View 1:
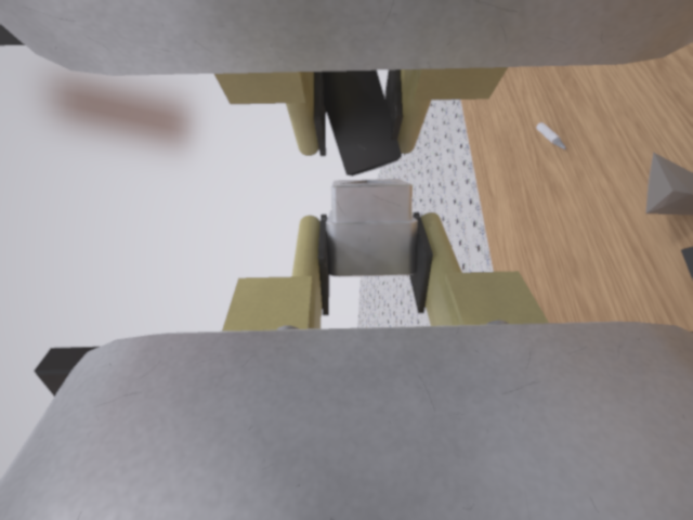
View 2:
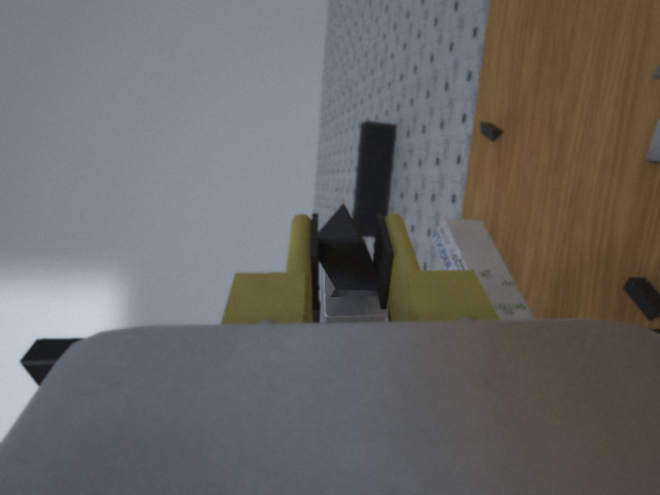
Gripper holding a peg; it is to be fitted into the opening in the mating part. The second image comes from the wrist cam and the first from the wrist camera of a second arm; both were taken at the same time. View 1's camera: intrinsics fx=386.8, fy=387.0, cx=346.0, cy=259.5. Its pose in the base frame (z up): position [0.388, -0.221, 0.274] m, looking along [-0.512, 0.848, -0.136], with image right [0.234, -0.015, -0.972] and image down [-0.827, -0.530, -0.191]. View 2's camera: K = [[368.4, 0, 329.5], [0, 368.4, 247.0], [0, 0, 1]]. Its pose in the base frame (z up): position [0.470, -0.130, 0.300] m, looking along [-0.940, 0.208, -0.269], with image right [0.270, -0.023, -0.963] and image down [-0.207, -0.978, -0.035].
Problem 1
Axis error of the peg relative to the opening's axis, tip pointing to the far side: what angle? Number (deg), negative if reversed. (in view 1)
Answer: -4
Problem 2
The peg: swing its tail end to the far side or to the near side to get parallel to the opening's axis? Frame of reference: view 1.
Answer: Near side
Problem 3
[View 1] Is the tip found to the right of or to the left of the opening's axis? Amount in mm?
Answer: Right, 2.1 mm
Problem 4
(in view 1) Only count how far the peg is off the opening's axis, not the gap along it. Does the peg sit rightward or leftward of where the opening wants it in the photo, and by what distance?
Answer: Rightward, 2.1 mm
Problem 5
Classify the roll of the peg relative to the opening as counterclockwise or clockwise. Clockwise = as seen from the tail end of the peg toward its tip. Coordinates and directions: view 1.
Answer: Clockwise
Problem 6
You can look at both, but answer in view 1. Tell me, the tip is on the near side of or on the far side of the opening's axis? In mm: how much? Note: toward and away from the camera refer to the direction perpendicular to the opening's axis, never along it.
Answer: Near side, 0.1 mm
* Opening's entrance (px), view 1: (369, 182)
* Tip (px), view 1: (376, 168)
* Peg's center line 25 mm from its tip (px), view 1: (348, 78)
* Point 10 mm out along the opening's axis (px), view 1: (368, 145)
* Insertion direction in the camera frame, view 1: [0.02, 0.96, 0.26]
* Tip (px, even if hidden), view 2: (361, 278)
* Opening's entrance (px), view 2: (354, 282)
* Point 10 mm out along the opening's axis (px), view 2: (356, 270)
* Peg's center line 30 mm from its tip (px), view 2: (337, 227)
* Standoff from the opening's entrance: 3.7 mm
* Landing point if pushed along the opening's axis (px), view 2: (360, 283)
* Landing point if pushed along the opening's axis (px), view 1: (376, 181)
